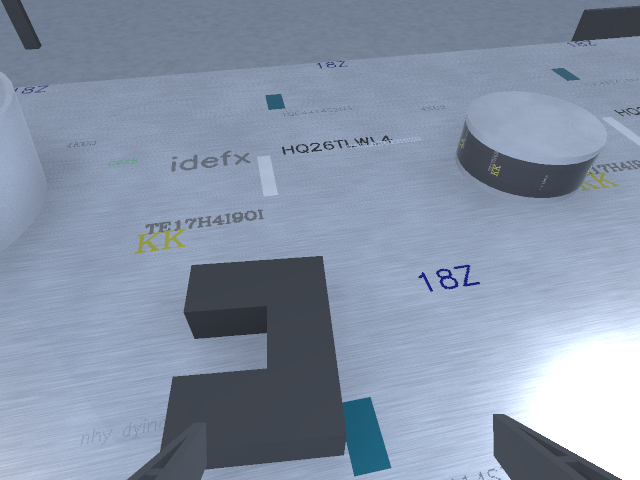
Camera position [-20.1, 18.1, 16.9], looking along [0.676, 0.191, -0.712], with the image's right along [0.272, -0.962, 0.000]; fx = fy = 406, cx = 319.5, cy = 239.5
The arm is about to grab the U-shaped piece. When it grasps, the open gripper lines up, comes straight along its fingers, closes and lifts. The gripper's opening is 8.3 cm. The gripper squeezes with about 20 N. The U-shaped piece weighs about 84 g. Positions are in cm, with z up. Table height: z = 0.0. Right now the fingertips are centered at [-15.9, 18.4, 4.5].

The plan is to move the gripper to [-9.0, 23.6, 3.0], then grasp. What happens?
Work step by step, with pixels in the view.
Open fingertips: [178, 265] and [361, 261]
Their height above the table: 3.0 cm
Way in: clear.
Between the pads: nothing. They close 0.6 cm short of it.
Answer: The fingers miss it, and close on air.

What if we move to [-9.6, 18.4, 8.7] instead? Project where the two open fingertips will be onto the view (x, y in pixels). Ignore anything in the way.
[271, 196] and [529, 191]

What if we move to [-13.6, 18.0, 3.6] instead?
[254, 386] and [497, 380]

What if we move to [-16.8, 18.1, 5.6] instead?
[192, 469] and [518, 458]
